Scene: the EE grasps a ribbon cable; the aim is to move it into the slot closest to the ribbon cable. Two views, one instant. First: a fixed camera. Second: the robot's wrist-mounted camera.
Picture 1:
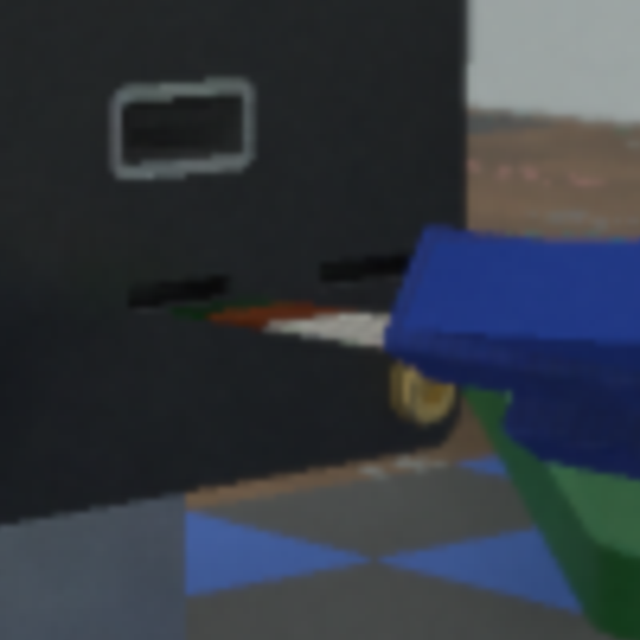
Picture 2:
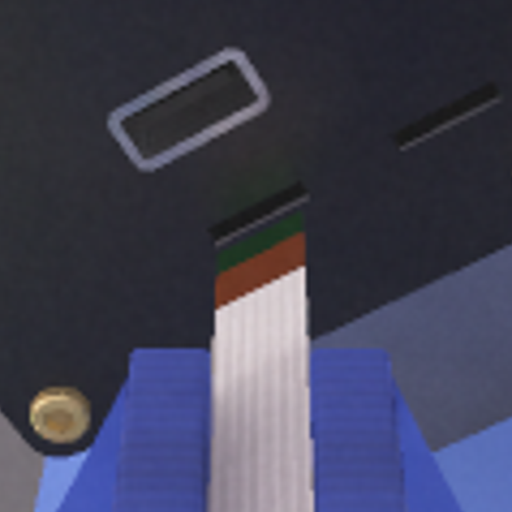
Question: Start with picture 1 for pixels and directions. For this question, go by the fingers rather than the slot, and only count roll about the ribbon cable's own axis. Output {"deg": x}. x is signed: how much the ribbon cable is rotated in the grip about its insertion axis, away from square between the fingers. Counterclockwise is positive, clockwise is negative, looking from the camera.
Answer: {"deg": 30}

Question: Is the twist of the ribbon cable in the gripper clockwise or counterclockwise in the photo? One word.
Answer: counterclockwise
